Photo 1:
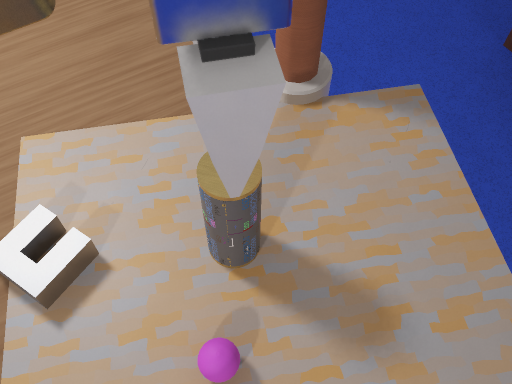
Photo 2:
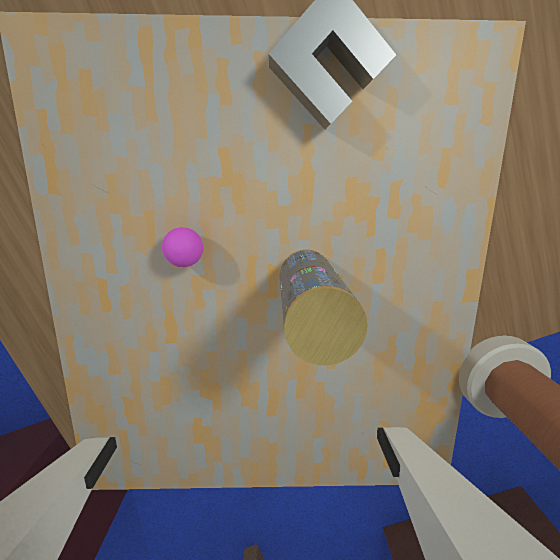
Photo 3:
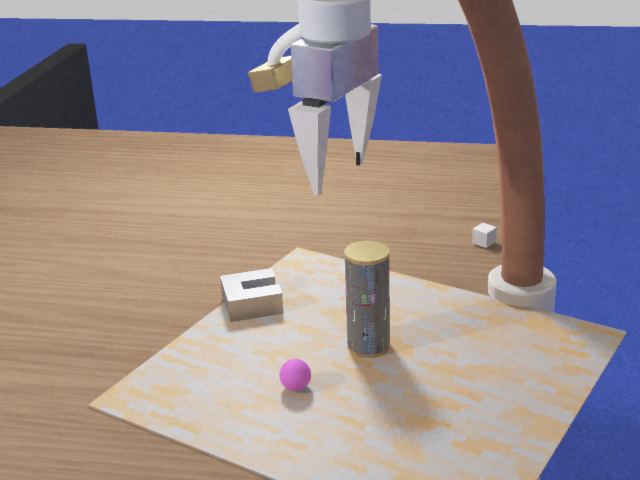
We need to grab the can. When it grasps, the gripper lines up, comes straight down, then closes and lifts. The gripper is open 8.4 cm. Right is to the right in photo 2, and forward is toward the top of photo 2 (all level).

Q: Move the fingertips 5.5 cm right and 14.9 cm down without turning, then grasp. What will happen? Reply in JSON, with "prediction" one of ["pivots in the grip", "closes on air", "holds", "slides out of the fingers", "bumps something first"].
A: {"prediction": "holds"}
